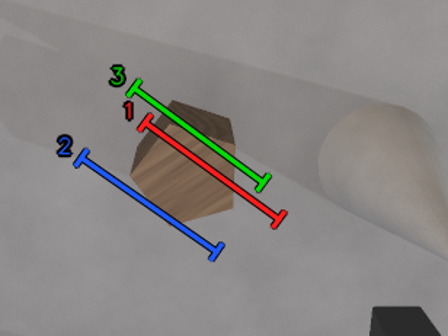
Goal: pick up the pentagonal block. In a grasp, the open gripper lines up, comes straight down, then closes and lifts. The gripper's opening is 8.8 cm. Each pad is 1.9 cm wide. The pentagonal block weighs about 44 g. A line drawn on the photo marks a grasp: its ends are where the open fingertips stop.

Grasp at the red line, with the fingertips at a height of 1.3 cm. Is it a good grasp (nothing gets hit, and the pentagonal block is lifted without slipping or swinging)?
Yes
